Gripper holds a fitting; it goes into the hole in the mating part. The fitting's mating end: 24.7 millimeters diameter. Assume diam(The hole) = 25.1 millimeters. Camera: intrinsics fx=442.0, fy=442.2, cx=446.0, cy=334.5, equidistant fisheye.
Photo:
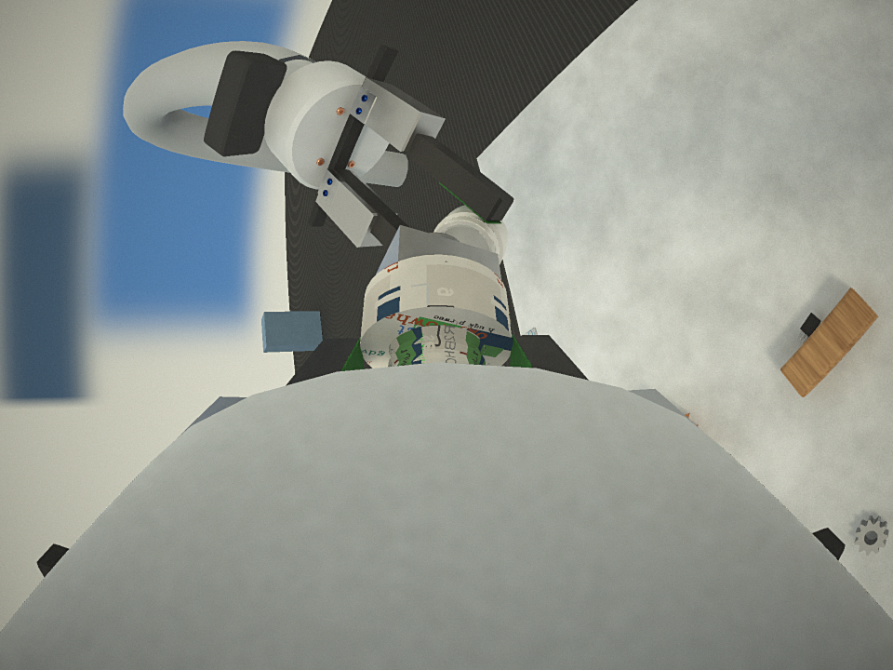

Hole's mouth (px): [462, 253]
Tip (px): [435, 252]
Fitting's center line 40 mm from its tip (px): [436, 335]
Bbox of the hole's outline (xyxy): [435, 227, 489, 279]
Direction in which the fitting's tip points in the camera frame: [-0.03, -0.84, 0.53]
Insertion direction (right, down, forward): [0.27, -0.48, 0.83]
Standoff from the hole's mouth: 17.2 mm
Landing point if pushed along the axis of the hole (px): [446, 240]
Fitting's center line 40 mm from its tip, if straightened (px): [399, 291]
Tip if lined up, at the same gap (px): [452, 267]
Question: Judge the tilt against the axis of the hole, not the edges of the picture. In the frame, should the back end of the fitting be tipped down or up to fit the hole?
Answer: up
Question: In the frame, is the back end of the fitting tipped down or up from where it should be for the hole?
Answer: down
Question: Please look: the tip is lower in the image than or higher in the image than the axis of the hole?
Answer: Higher
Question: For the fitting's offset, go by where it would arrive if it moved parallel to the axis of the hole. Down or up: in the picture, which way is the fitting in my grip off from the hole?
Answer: up
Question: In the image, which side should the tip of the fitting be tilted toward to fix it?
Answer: Right
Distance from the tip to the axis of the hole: 9.3 mm
